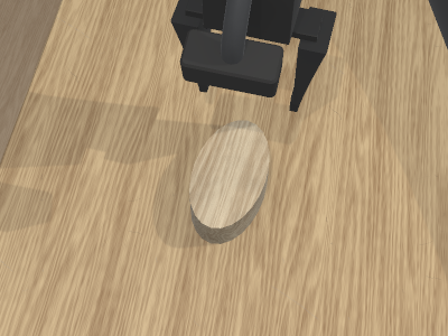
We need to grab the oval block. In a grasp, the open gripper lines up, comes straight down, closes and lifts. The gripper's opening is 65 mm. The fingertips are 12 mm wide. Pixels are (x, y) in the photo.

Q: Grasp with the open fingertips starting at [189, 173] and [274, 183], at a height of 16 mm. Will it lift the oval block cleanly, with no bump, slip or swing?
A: Yes.
